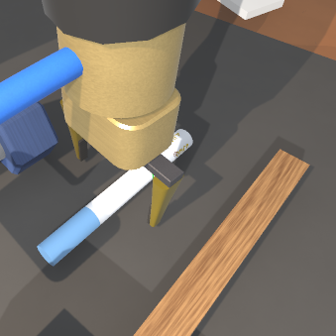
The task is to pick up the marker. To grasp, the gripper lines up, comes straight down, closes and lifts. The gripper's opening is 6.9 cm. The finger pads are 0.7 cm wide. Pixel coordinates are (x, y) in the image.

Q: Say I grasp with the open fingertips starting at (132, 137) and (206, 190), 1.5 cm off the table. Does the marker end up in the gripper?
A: No
